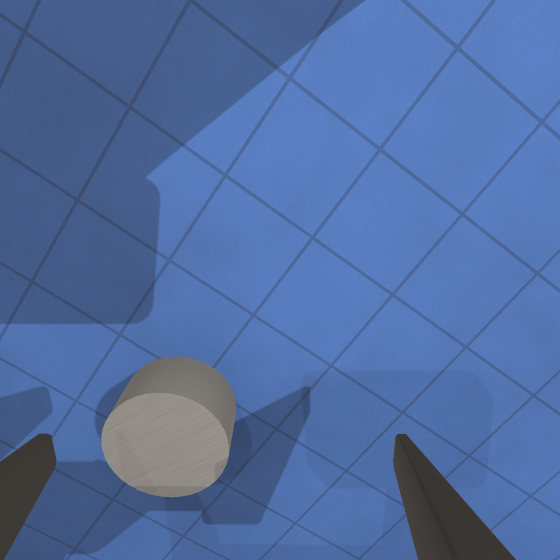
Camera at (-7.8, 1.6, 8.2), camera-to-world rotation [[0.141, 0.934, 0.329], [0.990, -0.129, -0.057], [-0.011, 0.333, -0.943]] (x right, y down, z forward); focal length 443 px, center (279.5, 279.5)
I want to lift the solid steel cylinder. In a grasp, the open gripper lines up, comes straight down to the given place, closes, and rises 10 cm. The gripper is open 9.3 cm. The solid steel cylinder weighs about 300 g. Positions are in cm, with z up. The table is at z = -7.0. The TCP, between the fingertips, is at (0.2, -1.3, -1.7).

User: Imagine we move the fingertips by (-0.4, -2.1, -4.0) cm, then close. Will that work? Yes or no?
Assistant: No

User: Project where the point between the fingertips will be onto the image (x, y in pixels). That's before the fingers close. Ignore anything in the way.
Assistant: (178, 366)

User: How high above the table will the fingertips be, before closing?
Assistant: 1.3 cm
